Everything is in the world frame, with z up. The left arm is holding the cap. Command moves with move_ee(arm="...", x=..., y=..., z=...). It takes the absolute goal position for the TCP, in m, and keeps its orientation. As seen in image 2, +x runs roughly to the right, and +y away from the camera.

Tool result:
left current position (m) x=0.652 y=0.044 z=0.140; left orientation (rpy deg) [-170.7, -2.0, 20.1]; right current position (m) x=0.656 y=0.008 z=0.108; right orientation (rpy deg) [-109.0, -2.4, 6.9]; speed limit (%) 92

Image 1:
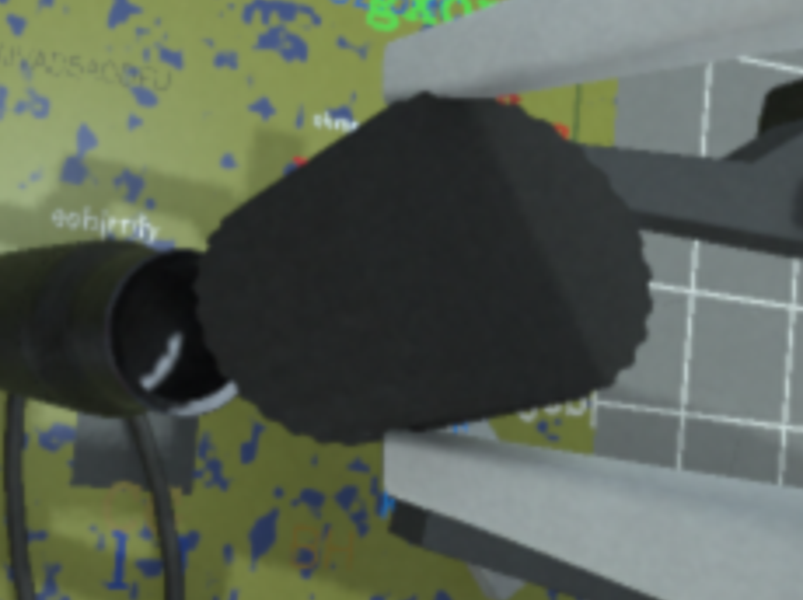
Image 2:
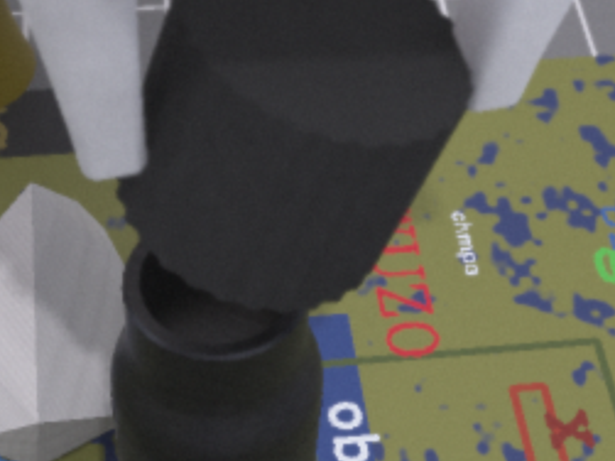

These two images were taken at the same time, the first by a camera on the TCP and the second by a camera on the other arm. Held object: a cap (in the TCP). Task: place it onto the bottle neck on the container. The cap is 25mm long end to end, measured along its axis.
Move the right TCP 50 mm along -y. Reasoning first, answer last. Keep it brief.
Now at x=0.656 y=0.008 z=0.108
Move by x=0.000 y=-0.050 z=0.000
x: 0.656 + 0.000 = 0.656
y: 0.008 - 0.050 = -0.042
z: 0.108 + 0.000 = 0.108
Answer: move_ee(arm="right", x=0.656, y=-0.042, z=0.108)
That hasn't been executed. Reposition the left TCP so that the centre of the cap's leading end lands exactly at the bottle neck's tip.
move_ee(arm="left", x=0.648, y=0.048, z=0.120)
